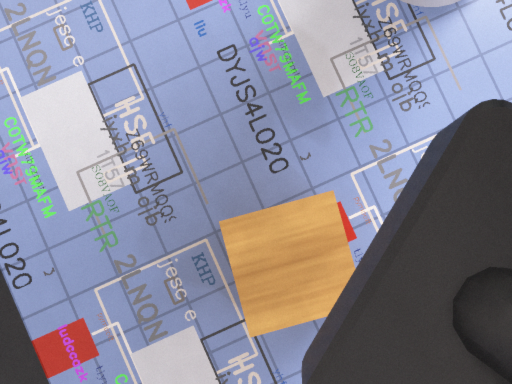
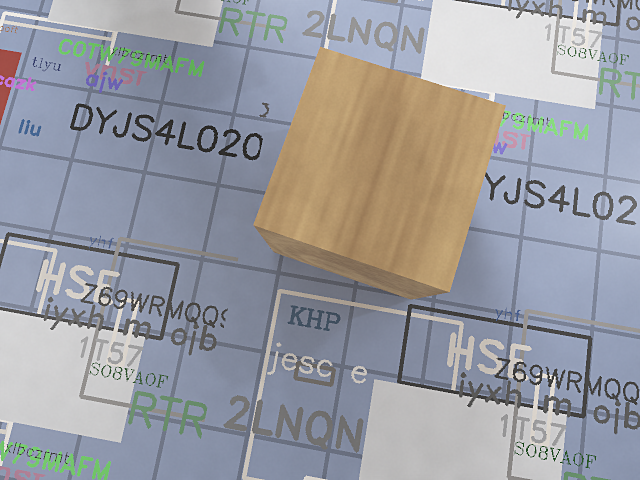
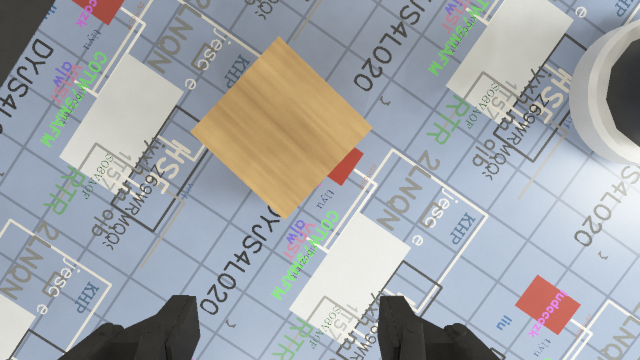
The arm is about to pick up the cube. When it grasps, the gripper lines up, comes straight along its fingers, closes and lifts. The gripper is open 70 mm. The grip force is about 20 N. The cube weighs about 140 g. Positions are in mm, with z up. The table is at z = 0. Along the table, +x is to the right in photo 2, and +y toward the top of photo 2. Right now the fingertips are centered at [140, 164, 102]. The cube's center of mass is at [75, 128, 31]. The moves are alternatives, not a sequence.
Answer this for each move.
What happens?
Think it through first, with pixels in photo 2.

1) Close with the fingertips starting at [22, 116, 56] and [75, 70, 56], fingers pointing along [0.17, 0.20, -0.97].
Open fingertips: [213, 206] and [383, 354]
Their height above the table: 56 mm
Way in: clear.
The fingers overlap it by 5 mm from their tips.
They meet a corner or a slope.
That's too steep for friction to hold.
Answer: It slips out as the fingers close.

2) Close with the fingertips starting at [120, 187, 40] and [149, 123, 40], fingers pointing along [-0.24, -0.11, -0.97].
Open fingertips: [492, 33] and [584, 199]
Their height above the table: 40 mm
Way in: clear.
Between the pads: nothing. They close 13 mm to the side of it.
Answer: The fingers miss it, and close on air.

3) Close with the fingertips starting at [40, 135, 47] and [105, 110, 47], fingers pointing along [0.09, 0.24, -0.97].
Open fingertips: [273, 158] and [468, 229]
Their height above the table: 47 mm
Way in: clear.
The fingers overlap it by 18 mm from their tips.
Width at the pads: 62 mm
Once gripped, the pads press on it head-on.
Weight: about 140 g
Center of mass: [371, 190]
The pads can hold that.
Answer: It's held firmly, and lifts cleanly.

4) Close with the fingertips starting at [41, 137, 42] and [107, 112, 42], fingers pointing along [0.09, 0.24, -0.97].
Open fingertips: [279, 157] and [469, 226]
Their height above the table: 42 mm
Way in: clear.
The fingers overlap it by 23 mm from their tips.
Width at the pads: 62 mm
Once gripped, the pads press on it head-on.
Weight: about 140 g
Center of mass: [371, 190]
The pads can hold that.
Answer: It's held firmly, and lifts cleanly.

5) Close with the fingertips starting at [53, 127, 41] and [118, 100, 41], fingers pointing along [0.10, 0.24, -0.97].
Open fingertips: [313, 185] and [502, 263]
Their height above the table: 41 mm
Way in: a finger hits the cube at [284, 208].
Answer: A finger hits the cube on the way in.

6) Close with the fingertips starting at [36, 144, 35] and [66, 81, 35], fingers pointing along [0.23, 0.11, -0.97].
Open fingertips: [268, 145] and [351, 318]
Their height above the table: 35 mm
Way in: clear.
The fingers overlap it by 30 mm from their tips.
They meet a corner or a slope.
That's too steep for friction to hold.
Answer: It slips out as the fingers close.
